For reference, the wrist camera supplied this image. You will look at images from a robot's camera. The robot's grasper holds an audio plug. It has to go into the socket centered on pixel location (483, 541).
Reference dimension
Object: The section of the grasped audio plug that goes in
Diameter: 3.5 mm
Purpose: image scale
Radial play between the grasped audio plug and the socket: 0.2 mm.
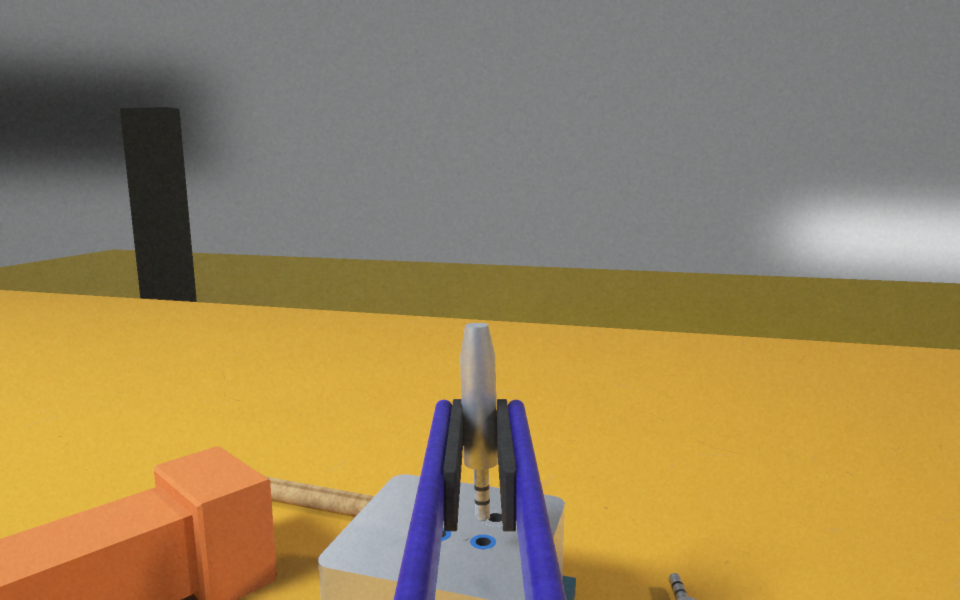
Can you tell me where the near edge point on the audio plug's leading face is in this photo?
(482, 521)
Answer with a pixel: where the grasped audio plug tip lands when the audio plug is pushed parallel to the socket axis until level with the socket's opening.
(482, 551)
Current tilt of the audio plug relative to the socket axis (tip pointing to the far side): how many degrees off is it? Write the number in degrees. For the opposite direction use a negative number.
-2
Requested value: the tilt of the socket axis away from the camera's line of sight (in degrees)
58 degrees
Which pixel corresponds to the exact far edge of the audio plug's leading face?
(482, 516)
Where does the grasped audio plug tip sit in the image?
(482, 518)
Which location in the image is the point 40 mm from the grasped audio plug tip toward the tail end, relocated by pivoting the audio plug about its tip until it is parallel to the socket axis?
(483, 354)
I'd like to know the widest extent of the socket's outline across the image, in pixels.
16 px
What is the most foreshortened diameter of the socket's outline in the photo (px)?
9 px
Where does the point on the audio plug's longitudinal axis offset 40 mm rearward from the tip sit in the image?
(477, 352)
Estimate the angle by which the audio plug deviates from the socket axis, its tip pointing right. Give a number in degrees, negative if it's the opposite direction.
2
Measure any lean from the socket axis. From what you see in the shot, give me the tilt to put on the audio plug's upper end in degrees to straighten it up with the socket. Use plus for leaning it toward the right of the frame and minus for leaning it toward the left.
2°
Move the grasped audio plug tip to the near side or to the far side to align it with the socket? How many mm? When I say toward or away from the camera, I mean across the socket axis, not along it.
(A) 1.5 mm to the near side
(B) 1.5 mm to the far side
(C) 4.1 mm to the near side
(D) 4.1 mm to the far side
D
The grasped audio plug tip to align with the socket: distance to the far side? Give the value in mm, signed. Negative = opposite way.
4.1
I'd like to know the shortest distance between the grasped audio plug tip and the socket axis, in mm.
4.1 mm
